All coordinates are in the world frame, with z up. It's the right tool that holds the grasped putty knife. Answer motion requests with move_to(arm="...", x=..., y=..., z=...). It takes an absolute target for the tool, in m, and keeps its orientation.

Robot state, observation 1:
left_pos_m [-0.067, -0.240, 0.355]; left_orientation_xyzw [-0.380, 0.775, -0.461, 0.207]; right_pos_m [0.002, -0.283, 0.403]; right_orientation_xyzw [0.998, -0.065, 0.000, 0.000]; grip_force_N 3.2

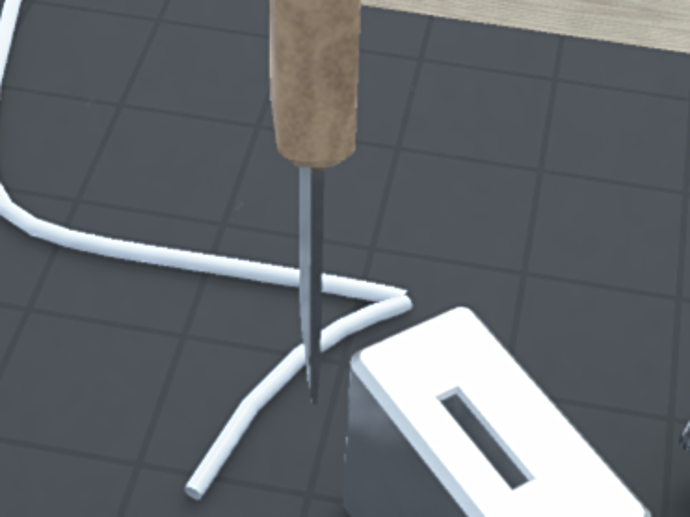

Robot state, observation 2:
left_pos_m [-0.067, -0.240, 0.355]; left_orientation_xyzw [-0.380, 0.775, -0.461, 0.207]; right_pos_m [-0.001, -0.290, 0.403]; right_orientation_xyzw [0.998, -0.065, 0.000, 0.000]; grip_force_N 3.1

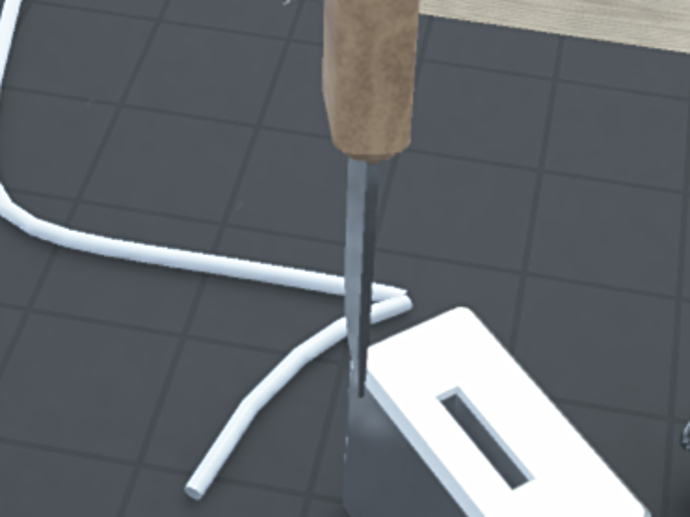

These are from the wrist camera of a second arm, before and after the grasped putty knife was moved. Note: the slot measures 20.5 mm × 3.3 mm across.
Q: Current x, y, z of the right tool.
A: [-0.001, -0.290, 0.403]
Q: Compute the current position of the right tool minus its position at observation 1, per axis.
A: [-0.003, -0.007, 0.000]
